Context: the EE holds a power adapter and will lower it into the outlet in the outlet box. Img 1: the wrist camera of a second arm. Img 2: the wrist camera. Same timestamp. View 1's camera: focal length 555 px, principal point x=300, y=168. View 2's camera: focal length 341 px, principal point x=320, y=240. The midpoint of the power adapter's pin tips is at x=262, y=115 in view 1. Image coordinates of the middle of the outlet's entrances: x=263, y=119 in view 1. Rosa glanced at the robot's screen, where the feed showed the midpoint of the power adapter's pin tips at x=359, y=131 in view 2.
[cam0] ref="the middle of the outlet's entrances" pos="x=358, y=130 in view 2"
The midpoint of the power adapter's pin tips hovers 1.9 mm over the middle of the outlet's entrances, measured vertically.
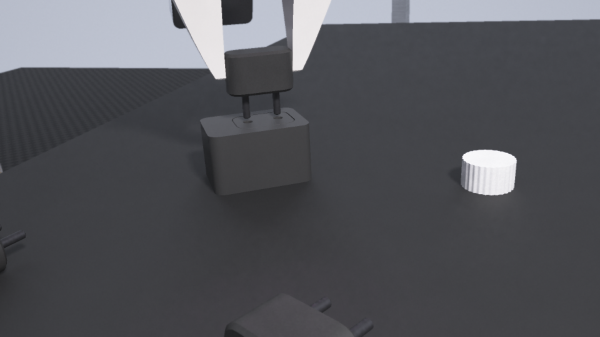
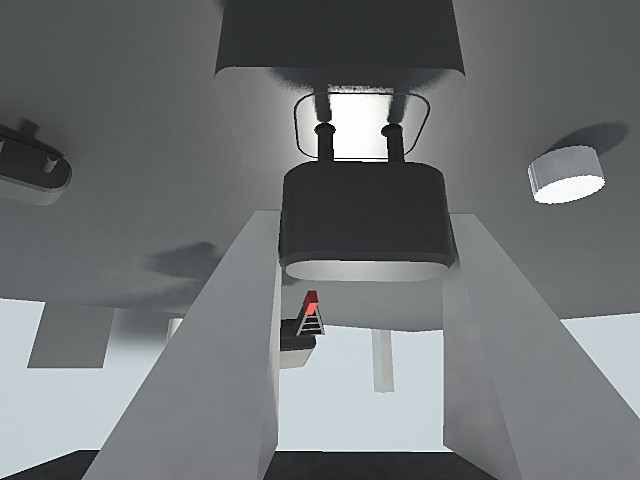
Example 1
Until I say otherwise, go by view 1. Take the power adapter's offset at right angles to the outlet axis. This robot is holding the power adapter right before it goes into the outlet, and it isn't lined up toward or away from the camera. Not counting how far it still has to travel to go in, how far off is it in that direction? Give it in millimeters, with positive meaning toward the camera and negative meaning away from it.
-2.0 mm
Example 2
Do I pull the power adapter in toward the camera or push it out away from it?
Pull it in toward the camera, 2.0 mm.
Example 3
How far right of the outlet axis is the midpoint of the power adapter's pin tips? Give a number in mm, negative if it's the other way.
-0.3
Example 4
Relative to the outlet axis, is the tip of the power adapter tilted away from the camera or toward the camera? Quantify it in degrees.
0.0 degrees
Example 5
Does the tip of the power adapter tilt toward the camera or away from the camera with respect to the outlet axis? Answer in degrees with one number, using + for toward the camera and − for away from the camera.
0.0
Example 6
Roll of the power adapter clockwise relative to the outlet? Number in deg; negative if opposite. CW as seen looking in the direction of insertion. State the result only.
0.9
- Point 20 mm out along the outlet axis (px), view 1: x=260, y=87
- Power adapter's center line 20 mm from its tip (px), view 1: x=259, y=83
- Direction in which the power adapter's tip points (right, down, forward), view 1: [0.05, 0.93, 0.36]
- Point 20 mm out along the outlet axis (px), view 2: x=360, y=193
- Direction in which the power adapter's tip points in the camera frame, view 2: [0.01, -0.94, 0.34]
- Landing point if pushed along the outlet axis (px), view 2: x=359, y=125
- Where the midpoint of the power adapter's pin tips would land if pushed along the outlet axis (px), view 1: x=262, y=118
